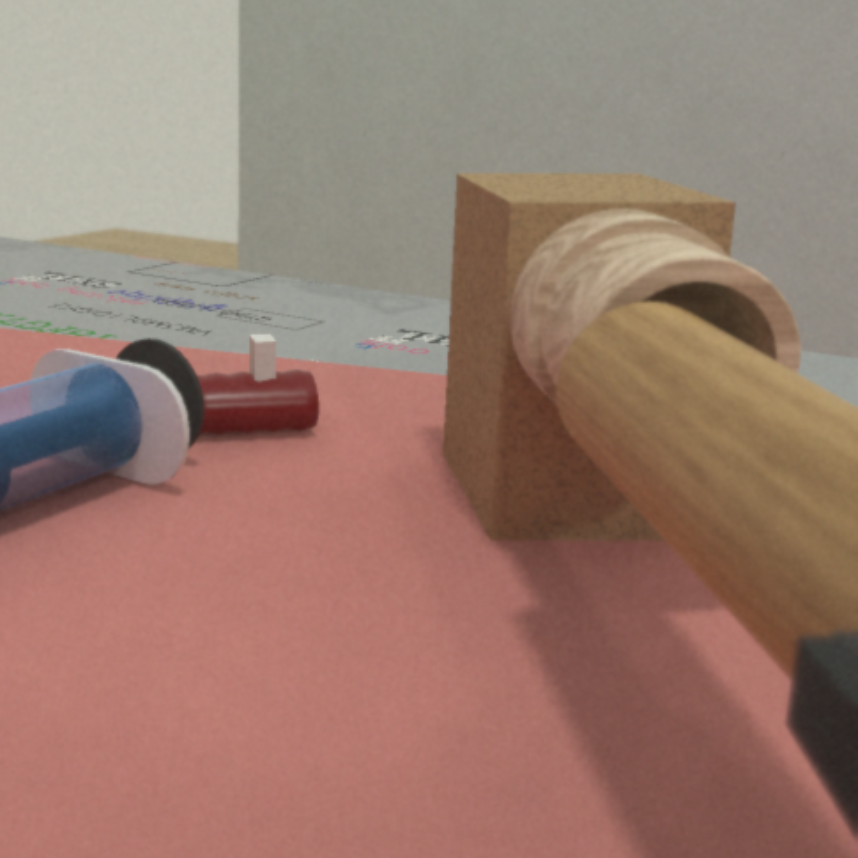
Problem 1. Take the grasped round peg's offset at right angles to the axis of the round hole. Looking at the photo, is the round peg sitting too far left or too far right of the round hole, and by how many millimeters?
Too far left, 8 mm
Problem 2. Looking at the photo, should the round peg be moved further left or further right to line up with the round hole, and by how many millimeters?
Further right, 8 mm
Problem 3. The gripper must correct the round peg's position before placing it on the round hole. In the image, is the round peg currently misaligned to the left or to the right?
To the left
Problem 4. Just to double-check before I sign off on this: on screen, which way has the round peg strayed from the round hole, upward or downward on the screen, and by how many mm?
Downward, 2 mm
